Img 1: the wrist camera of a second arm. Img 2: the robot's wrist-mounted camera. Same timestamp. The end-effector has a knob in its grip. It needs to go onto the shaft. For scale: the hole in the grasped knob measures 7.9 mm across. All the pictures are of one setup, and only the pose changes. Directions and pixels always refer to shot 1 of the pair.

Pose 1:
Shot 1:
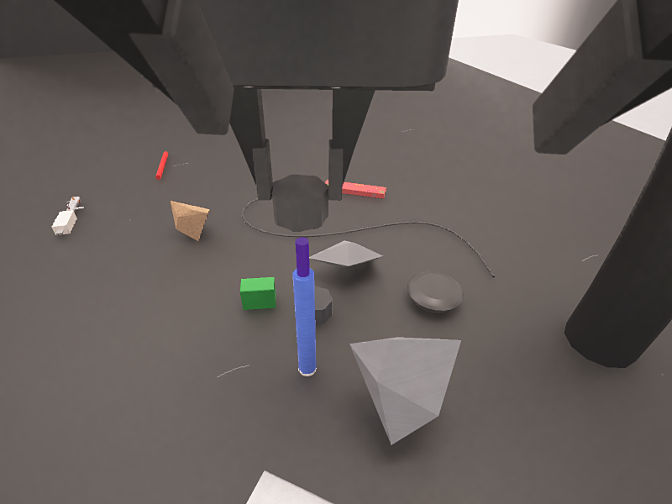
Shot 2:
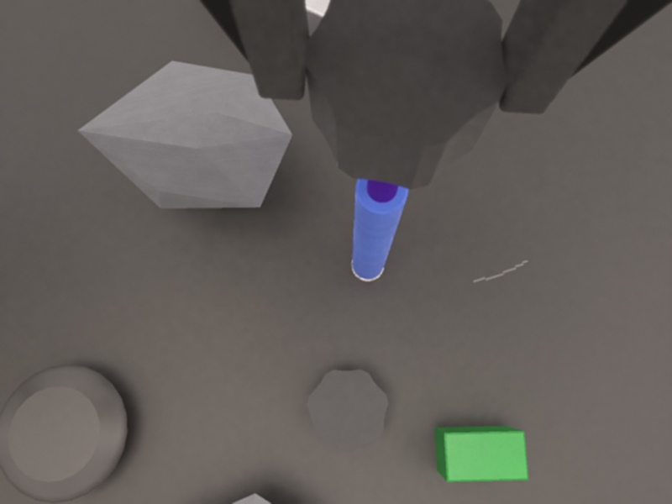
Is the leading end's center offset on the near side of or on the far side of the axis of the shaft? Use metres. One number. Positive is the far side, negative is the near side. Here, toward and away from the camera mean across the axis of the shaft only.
0.0000

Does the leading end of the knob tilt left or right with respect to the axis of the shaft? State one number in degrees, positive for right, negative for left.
0.0

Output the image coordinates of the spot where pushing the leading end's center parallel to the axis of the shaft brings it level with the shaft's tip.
[302, 241]

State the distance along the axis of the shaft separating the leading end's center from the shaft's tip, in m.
0.0166 m

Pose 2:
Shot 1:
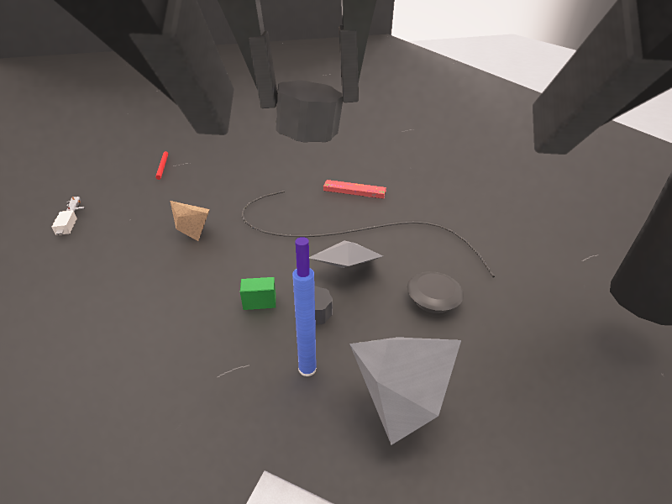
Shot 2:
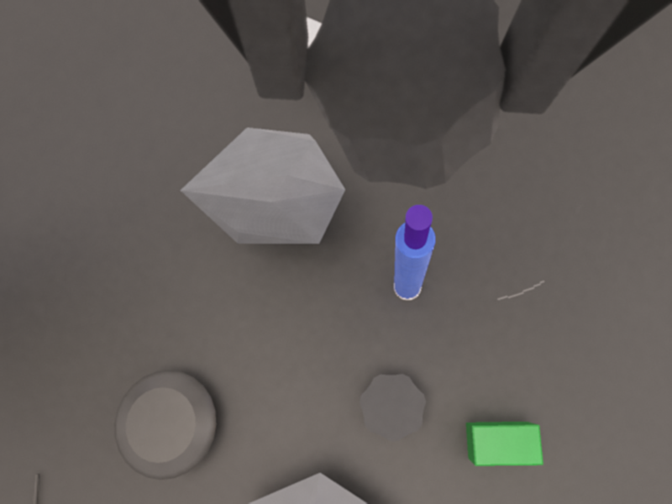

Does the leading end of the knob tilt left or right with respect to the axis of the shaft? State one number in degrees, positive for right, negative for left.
-7.2

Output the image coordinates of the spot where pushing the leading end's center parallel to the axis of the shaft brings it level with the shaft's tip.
[309, 241]

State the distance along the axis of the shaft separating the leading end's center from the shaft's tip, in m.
0.0646 m

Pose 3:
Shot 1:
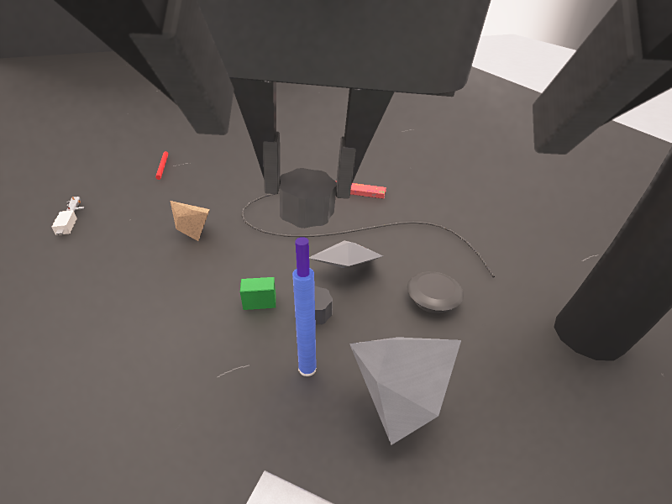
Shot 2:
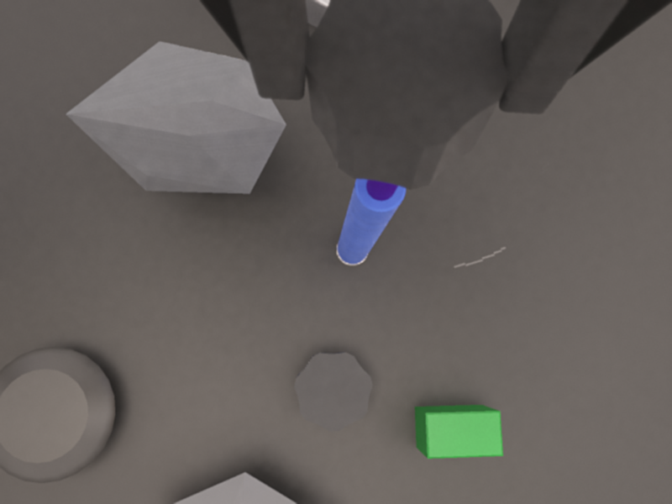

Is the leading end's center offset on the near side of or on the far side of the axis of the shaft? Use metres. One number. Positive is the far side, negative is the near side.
-0.0008

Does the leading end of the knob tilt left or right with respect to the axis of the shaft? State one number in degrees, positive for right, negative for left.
-3.8

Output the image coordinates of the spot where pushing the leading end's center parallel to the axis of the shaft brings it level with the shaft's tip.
[307, 241]

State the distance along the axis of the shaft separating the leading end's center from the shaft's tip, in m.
0.0202 m

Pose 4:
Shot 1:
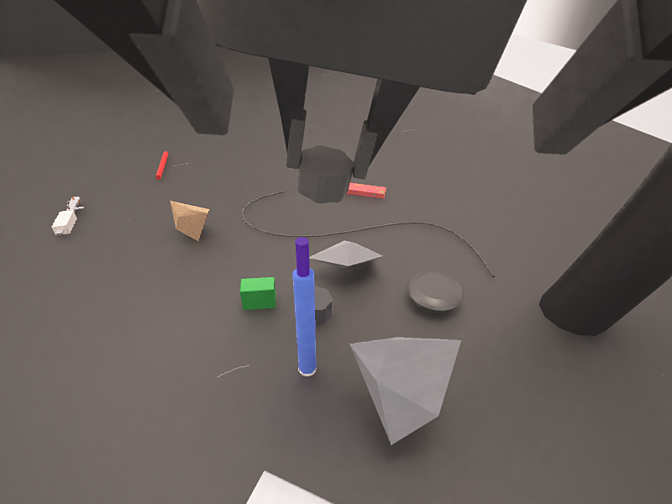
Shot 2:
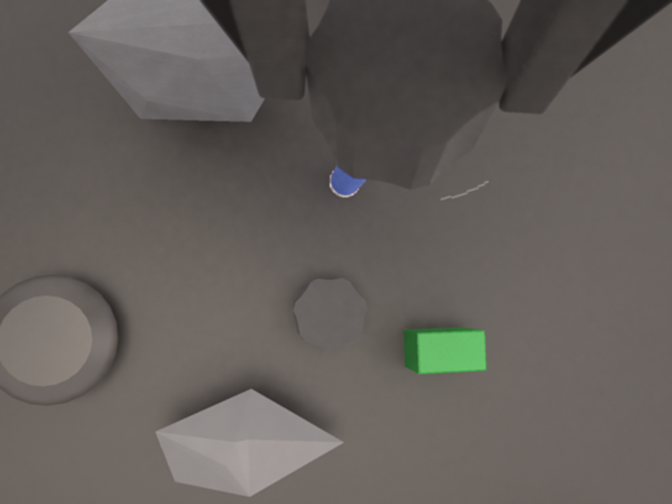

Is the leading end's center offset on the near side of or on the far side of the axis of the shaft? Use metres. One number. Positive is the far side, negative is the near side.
0.0177

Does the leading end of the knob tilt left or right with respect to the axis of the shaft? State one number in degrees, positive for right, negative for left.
-8.9

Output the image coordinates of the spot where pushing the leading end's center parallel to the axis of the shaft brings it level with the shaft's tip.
[322, 223]

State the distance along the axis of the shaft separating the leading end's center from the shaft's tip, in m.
0.0243 m

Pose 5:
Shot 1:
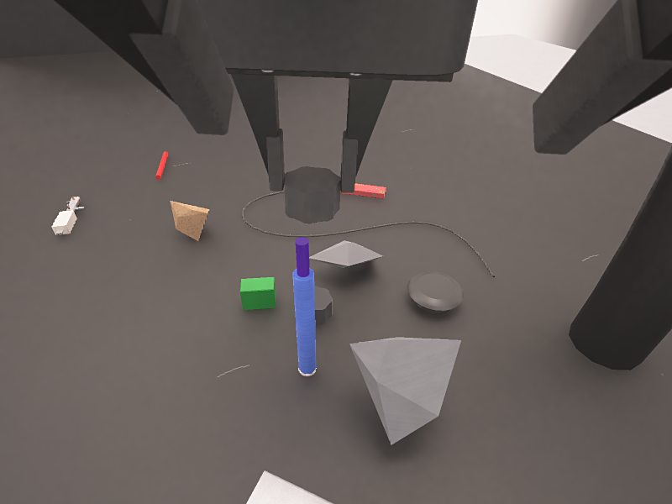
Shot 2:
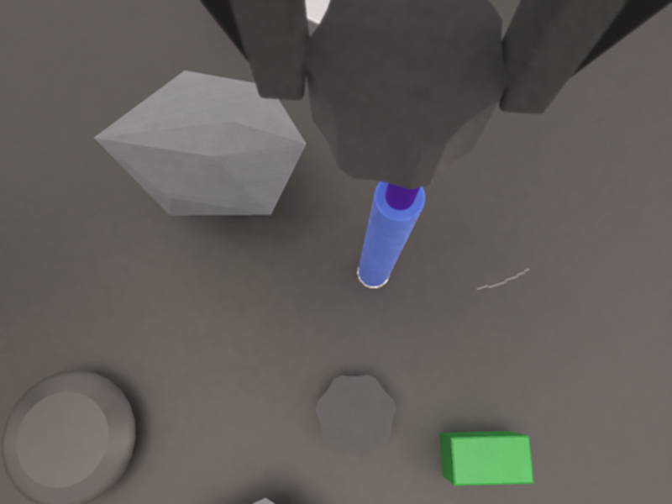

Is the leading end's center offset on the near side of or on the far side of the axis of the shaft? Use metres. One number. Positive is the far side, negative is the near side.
0.0003

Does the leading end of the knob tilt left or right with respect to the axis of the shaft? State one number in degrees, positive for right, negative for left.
-1.4

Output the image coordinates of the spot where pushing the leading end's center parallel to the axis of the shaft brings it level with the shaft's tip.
[312, 240]

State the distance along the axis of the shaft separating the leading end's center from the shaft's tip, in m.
0.0210 m
